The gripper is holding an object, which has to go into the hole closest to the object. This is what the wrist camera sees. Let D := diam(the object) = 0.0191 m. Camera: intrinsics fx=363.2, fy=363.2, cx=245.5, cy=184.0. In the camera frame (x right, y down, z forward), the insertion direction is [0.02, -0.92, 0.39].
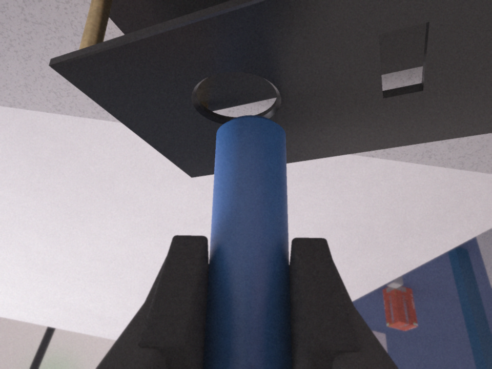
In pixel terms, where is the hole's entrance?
[236, 102]

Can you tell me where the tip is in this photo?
[251, 130]

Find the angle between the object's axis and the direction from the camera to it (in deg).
59°

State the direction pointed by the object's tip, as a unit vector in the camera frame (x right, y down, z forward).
[0.02, -0.92, 0.39]

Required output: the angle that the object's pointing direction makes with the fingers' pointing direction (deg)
40°

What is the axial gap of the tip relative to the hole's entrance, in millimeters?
4.5 mm

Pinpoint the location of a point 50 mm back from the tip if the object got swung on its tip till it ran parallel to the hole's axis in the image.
[248, 322]

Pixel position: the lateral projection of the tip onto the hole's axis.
[235, 116]

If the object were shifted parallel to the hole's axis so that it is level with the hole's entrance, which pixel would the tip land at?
[251, 116]

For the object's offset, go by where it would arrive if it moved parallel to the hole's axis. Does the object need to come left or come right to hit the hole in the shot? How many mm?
Left, 4.2 mm

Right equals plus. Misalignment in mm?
4.2 mm

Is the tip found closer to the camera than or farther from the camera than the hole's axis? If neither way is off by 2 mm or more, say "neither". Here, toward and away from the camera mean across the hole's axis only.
Farther

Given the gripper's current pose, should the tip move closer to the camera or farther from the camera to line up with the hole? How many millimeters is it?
Closer, 6.8 mm

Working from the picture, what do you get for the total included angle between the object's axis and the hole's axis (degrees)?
0°
